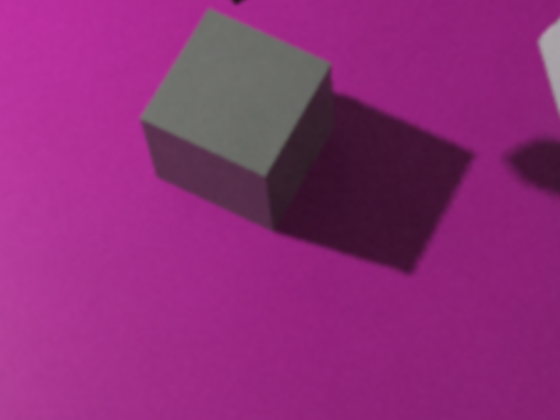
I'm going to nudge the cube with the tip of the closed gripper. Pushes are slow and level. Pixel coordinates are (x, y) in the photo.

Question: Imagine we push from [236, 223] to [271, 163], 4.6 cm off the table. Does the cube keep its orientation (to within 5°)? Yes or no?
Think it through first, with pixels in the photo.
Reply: In the photo, it goes mostly up.
The center of mass is at [241, 121]. Projected to the push's height, it's at [238, 106].
The push's line passes right of the center of mass.
Pushing up, right of the center of mass, turns it counterclockwise.
Answer: No
